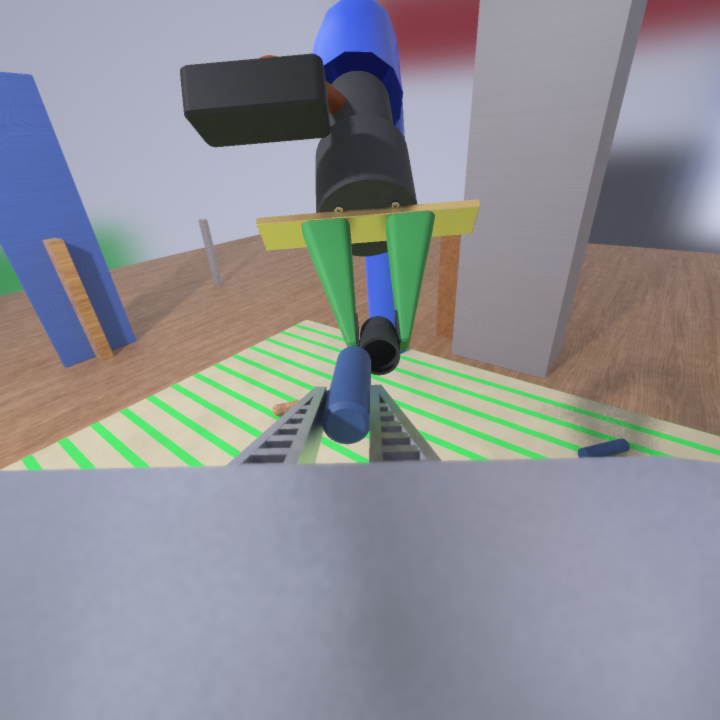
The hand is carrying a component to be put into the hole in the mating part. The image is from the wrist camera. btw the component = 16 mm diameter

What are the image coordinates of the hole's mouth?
(379, 356)
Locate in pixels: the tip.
(354, 360)
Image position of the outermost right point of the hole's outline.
(397, 356)
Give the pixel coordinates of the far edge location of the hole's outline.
(379, 372)
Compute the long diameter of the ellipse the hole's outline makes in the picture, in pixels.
36 px
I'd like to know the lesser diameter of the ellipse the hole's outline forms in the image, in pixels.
32 px
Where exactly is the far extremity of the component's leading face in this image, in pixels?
(354, 372)
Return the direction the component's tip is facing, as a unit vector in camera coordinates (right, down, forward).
[0.03, -0.34, 0.94]
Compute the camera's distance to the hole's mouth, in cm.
17.9 cm
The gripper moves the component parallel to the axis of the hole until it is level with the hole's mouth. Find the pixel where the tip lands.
(354, 356)
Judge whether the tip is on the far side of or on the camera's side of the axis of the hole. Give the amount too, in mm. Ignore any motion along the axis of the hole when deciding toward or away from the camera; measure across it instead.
far side, 0.2 mm
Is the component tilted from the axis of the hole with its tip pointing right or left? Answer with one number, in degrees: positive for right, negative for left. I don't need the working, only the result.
0
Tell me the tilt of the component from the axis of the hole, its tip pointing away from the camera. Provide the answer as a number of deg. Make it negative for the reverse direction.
4
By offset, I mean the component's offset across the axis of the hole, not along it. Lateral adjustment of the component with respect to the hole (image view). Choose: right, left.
Right
